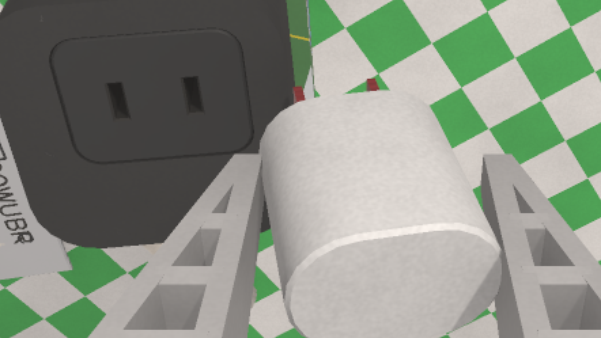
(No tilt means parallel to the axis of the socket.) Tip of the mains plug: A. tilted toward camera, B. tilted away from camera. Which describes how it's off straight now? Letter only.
B
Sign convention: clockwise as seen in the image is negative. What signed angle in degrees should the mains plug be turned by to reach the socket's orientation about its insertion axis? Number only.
2.2
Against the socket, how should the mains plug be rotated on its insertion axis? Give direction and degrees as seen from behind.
Anticlockwise 2.2°
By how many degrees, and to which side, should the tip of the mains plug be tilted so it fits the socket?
6.4° to the right
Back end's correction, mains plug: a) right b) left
b
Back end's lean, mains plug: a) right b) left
a
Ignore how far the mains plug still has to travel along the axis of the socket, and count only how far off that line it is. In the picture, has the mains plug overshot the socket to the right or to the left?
It has overshot to the right.
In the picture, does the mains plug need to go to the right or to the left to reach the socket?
It needs to go to the left.
